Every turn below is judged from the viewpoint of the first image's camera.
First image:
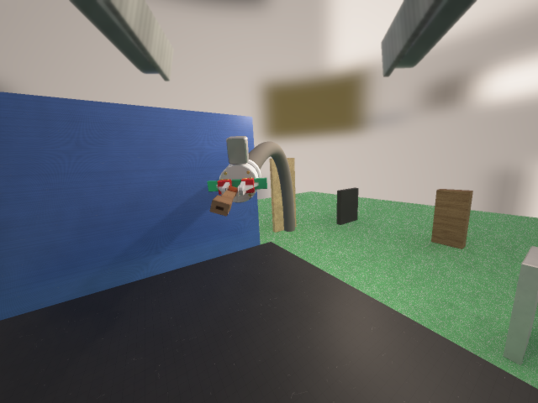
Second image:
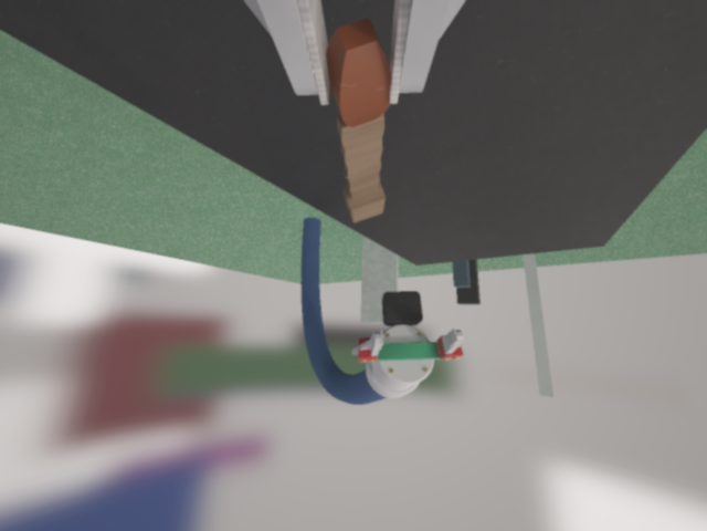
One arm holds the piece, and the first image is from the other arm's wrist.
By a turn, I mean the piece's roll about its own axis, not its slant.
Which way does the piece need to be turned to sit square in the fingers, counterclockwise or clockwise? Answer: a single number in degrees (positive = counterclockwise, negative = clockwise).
20
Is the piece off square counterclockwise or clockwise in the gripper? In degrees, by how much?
clockwise, 20°
